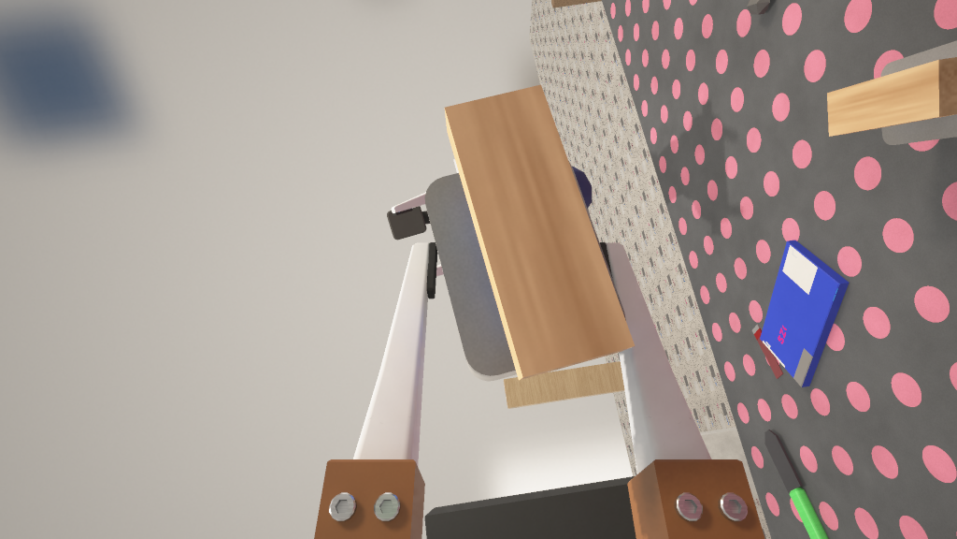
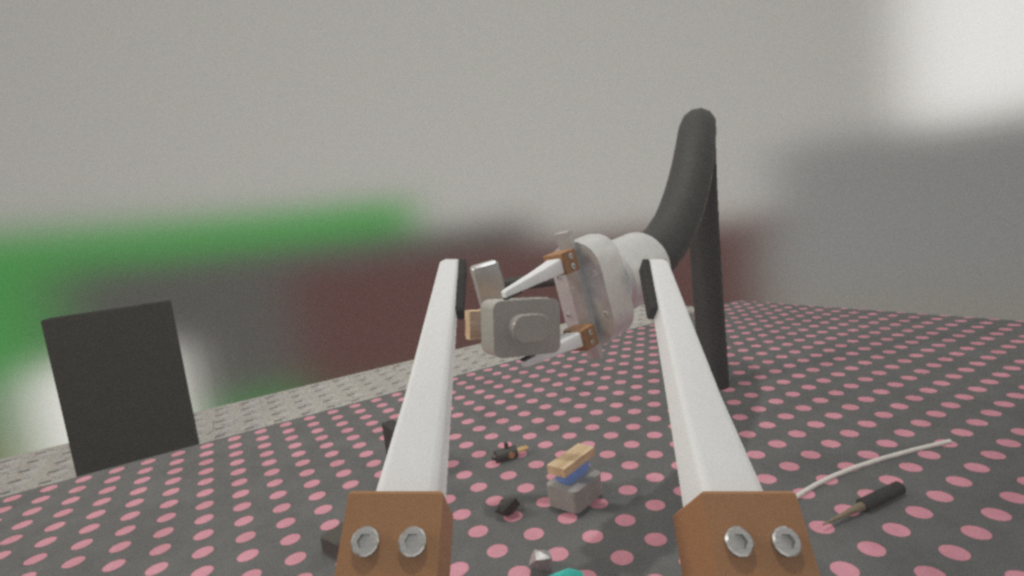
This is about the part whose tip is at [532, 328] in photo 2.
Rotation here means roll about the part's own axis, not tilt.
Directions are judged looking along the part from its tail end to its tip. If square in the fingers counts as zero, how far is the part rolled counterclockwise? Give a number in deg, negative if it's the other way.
15
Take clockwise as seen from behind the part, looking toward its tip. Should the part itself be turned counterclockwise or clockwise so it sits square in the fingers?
clockwise
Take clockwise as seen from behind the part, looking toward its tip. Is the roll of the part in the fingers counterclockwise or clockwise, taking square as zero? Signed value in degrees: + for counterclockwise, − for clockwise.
15
